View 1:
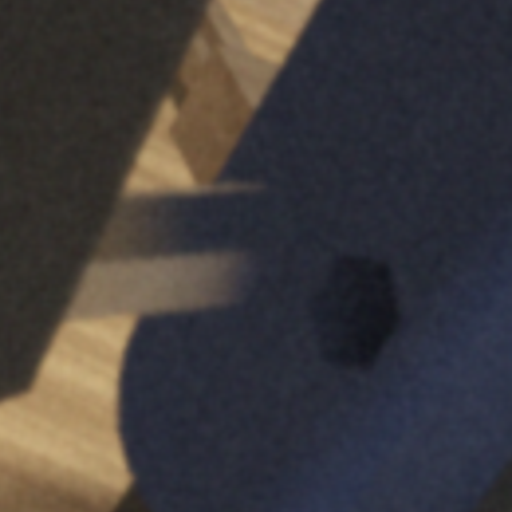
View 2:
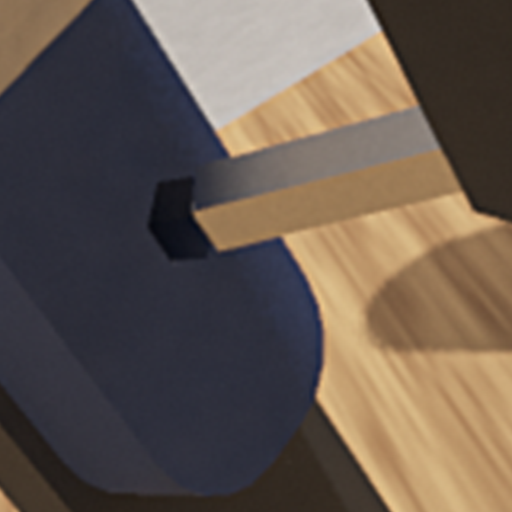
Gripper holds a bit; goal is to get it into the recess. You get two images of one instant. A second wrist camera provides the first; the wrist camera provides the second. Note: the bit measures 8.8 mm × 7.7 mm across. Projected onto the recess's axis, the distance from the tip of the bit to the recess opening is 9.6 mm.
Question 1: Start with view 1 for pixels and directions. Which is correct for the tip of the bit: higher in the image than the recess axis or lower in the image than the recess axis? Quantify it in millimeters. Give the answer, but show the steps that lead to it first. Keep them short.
Leading end at (256,240), recess at (354,312)
Gap along the axis ≈ 9.6 mm
Pushed straight in, it lands at (352,249)
Its miss has a component of 62.6 px up in the image
Scale that way ≈ 14.05 px/mm
Offset = 62.6 / 14.05 = 4.5 mm
Final answer: higher, 4.5 mm
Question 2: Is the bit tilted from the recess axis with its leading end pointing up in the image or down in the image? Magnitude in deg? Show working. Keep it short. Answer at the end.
Leading end at (256,240)
10 mm back along its center line: (165,248)
If it were straight, that would be at (149,231)
The difference has a component of 16.3 px down in the image
At about 15.15 px/mm, that's 16.3 / 15.15 = 1.1 mm
Its tail end leans asin(1.1 / 10) = 6° that way, so its leading end points up in the image
Final answer: up, 6°
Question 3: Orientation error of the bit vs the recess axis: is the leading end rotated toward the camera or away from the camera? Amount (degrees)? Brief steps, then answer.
If it were straight, the bit would be seen about 46° from end-on
It's seen about 37° from end-on
Its tail end leans 46 - 37 = 9° toward the camera, so its leading end points away from the camera
Final answer: away, 9°
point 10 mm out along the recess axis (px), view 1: (254,305)
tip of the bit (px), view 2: (217,206)
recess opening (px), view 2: (182,220)
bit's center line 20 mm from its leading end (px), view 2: (404,158)
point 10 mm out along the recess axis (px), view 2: (257,211)
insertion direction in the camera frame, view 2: [-0.80, 0.01, 0.59]
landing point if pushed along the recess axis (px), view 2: (145,215)
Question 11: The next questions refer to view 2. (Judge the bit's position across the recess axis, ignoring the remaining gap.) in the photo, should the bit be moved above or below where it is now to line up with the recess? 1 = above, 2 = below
2
